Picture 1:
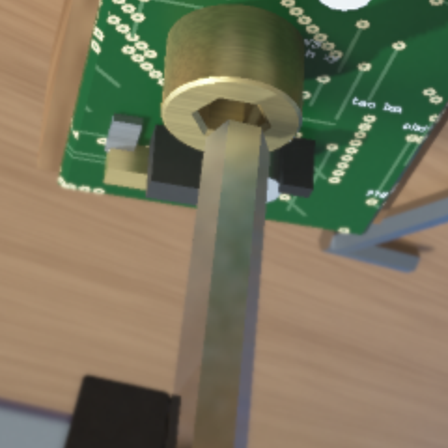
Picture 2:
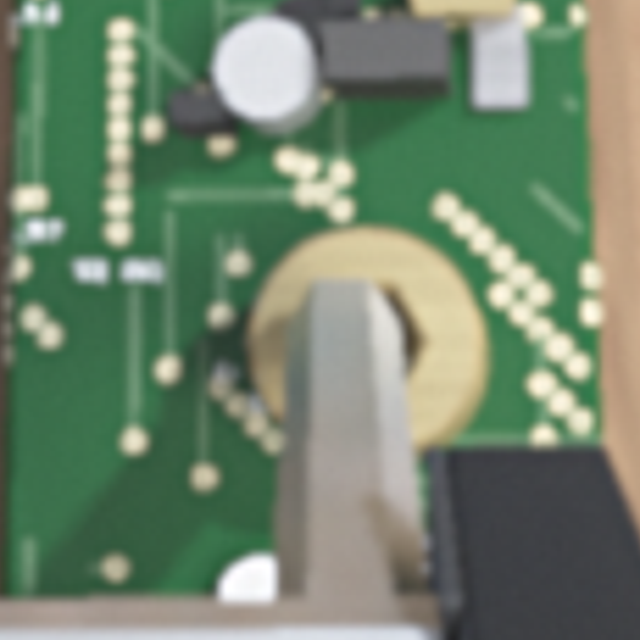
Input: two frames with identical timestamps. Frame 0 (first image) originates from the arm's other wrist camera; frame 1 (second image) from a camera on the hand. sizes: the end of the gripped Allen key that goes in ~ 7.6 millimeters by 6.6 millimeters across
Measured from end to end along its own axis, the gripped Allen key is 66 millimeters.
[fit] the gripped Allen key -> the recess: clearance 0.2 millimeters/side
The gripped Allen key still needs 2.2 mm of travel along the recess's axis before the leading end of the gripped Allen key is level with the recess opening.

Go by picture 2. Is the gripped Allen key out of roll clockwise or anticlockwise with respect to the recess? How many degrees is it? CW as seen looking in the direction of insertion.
0°
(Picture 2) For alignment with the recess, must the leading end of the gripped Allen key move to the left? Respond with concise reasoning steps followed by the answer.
Tip at (342, 323), recess at (362, 341)
Gap along the axis ≈ 2.2 mm
Pushed straight in, it lands at (346, 326)
Its miss has a component of 16.1 px to the left
Scale that way ≈ 14.27 px/mm
Offset = 16.1 / 14.27 = 1.1 mm
Answer: no
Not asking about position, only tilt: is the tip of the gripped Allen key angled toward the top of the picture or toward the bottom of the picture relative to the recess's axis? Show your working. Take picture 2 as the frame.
Tip at (342, 323)
50 mm back along its center line: (349, 586)
If it were straight, that would be at (238, 210)
The difference has a component of 370.8 px toward the bottom of the picture
At about 20.52 px/mm, that's 370.8 / 20.52 = 18.1 mm
Its tail end leans asin(18.1 / 50) = 21° that way, so its tip points toward the top of the picture
Answer: up
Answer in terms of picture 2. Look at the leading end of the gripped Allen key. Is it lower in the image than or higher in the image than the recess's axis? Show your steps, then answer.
Tip at (342, 323), recess at (362, 341)
Gap along the axis ≈ 2.2 mm
Pushed straight in, it lands at (346, 326)
Its miss has a component of 15.4 px toward the top of the picture
Scale that way ≈ 14.39 px/mm
Offset = 15.4 / 14.39 = 1.1 mm
Answer: higher
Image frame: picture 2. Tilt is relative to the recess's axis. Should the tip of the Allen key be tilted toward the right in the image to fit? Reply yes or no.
yes
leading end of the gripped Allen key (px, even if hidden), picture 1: (238, 143)
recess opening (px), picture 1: (231, 120)
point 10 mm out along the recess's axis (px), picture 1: (227, 196)
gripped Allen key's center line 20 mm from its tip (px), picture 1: (226, 255)
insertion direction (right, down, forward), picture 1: [0.03, -0.92, 0.40]
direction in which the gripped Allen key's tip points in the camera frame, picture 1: [0.03, -0.70, 0.71]
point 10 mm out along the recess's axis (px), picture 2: (348, 325)
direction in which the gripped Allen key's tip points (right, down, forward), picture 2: [0.08, -0.10, 0.99]
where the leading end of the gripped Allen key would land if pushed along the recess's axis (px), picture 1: (239, 127)
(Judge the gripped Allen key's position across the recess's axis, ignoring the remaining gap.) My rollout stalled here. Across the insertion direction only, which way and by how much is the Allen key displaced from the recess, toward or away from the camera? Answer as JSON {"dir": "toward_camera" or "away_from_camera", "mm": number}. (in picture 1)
{"dir": "away_from_camera", "mm": 1.3}
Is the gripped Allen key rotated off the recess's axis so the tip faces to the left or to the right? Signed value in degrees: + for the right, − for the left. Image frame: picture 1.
+2
